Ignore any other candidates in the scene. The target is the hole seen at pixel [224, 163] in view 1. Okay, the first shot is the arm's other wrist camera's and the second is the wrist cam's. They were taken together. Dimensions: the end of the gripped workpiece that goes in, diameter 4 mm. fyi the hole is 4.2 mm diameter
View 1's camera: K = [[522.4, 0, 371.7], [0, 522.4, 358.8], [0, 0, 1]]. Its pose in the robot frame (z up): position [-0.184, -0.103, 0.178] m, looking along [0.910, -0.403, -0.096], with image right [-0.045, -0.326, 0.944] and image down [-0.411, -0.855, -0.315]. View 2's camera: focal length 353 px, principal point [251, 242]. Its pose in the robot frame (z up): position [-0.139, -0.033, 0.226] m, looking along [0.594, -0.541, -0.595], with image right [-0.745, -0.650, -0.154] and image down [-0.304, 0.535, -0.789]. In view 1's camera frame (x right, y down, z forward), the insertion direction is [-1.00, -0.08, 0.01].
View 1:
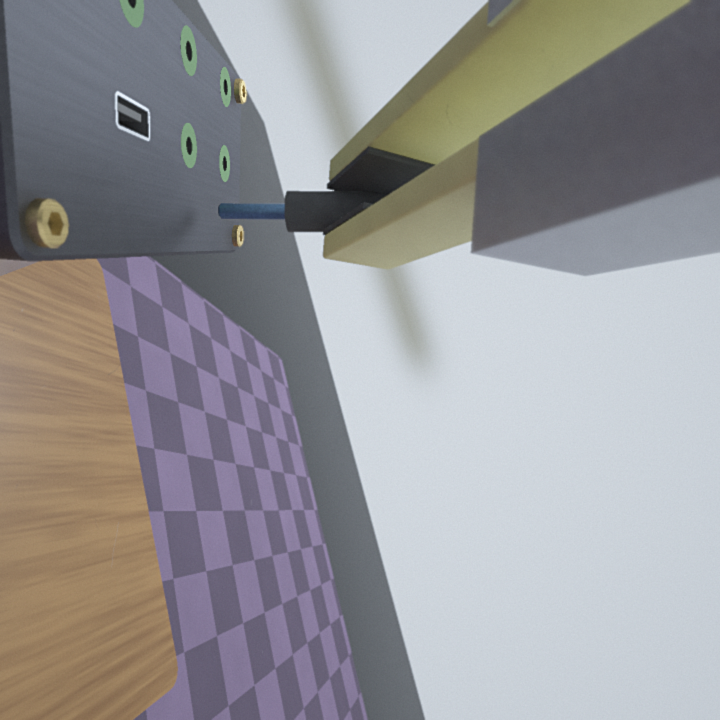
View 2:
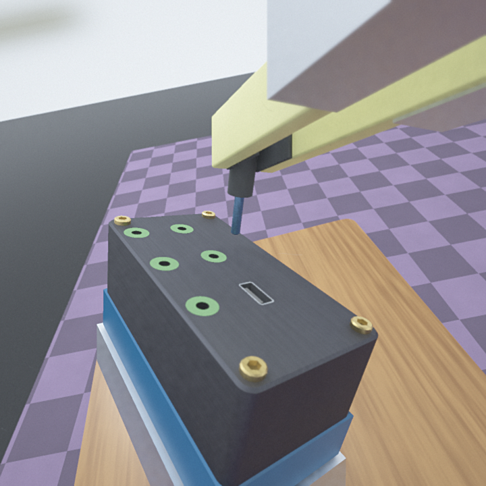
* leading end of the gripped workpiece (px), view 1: [219, 211]
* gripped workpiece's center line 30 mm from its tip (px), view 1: [334, 212]
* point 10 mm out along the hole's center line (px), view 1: [258, 166]
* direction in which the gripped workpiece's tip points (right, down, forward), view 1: [-1.00, -0.02, 0.02]
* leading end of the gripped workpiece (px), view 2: [235, 233]
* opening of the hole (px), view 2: [182, 228]
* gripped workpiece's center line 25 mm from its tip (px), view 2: [241, 176]
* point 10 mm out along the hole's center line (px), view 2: [184, 207]
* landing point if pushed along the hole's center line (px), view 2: [233, 244]
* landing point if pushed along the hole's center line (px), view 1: [199, 209]
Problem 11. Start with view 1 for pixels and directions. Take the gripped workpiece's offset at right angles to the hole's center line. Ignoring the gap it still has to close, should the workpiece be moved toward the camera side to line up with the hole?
No
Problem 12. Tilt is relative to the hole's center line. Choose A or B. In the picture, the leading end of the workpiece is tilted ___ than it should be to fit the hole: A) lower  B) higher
A
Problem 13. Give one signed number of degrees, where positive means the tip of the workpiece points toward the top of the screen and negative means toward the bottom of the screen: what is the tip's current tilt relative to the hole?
-4
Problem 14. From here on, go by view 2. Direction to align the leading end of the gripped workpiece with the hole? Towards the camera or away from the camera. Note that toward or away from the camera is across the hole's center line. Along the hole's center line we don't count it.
away
